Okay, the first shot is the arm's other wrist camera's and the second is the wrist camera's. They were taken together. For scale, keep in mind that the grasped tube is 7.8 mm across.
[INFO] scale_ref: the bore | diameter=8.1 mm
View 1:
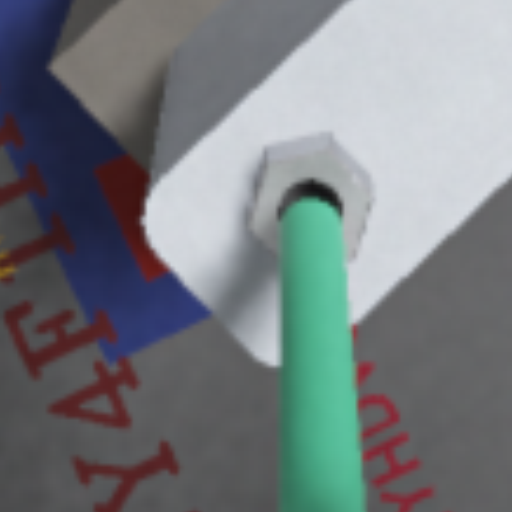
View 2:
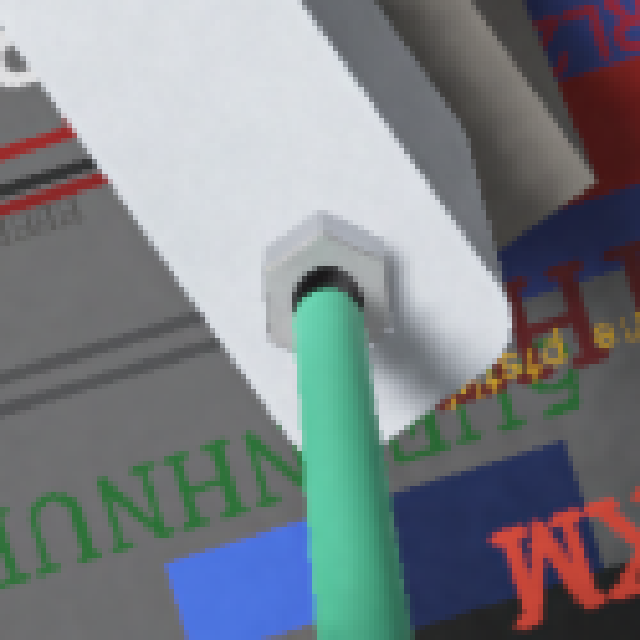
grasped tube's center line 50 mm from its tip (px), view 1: [321, 500]
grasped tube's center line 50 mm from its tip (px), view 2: [362, 617]
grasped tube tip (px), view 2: [328, 324]
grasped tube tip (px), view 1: [310, 231]
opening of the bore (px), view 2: [327, 302]
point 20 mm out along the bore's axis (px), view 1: [314, 291]
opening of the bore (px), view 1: [310, 212]
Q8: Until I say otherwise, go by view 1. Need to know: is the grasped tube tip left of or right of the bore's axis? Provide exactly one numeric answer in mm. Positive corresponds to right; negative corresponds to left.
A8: 0
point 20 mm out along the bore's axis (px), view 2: [331, 394]
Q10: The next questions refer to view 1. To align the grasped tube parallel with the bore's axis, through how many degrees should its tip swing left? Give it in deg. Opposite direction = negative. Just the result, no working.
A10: 0
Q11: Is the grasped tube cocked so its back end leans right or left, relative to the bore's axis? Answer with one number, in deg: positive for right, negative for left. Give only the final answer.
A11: 0
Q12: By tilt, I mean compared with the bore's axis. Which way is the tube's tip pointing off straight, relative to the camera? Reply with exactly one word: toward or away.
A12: toward
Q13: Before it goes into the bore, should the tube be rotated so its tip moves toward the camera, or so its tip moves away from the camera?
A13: It should be rotated so its tip moves away from the camera.
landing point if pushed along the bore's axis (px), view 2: [327, 303]
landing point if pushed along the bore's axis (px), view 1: [309, 212]
